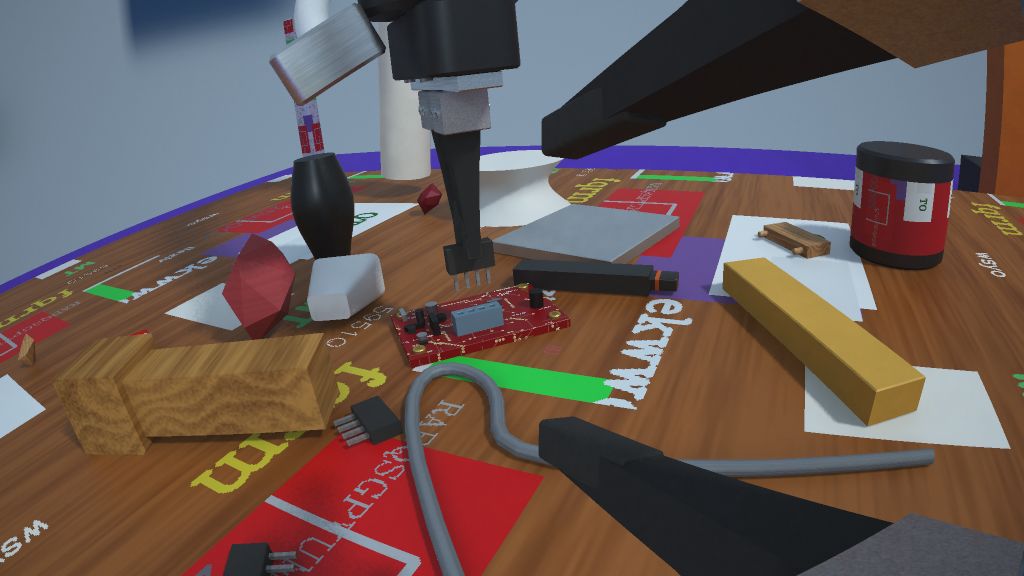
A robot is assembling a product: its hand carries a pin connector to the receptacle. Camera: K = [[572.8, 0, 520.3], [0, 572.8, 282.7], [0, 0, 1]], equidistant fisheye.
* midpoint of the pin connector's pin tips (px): [473, 286]
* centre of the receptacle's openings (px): [476, 309]
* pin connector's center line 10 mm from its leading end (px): [470, 265]
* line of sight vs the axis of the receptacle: 66°
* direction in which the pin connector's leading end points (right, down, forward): [0.09, 0.92, 0.38]
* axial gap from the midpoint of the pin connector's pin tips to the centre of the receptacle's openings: 11.5 mm
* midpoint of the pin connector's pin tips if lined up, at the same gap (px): [473, 286]
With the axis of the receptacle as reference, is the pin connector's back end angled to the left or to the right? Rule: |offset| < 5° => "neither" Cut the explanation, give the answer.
neither
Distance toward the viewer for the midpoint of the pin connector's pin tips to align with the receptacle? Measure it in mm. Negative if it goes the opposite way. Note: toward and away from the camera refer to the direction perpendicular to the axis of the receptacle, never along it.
0.0
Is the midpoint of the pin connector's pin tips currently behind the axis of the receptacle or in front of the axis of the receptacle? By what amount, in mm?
0.0 mm
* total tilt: 0°
